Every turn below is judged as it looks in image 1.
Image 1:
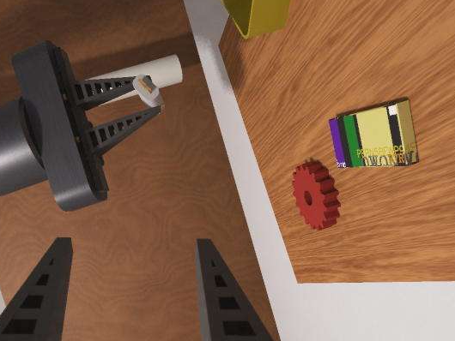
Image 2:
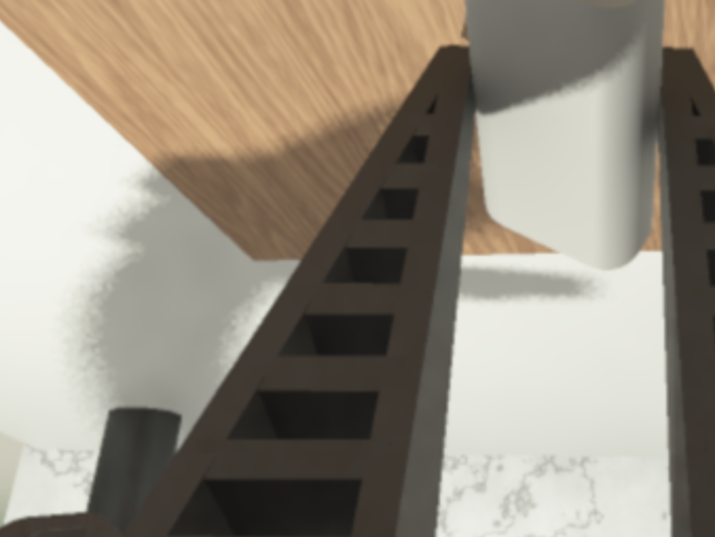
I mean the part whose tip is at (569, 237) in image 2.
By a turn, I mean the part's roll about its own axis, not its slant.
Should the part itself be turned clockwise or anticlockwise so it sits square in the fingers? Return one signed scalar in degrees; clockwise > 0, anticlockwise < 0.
28.5
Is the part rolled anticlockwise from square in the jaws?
yes
